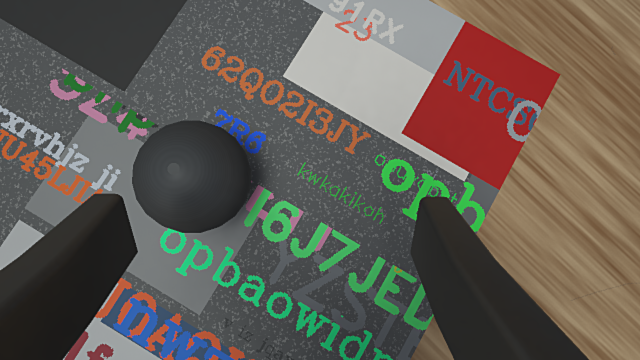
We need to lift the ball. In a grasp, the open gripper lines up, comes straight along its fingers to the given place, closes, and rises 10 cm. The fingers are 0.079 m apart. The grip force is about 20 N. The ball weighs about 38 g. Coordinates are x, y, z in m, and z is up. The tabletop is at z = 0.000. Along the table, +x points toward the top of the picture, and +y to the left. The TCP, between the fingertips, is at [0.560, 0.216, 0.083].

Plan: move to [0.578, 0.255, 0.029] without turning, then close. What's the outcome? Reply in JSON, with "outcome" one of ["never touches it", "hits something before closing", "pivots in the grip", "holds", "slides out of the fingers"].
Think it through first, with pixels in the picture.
Open fingertips: [103, 180] and [288, 182]
Their height above the table: 0.029 m
Way in: clear.
The fingers overlap it by 0.020 m from their tips.
Width at the pads: 0.047 m
Once gripped, the pads press on it about 15° from head-on.
Weight: about 38 g
Center of mass: [194, 176]
The pads can hold that.
Answer: {"outcome": "holds"}
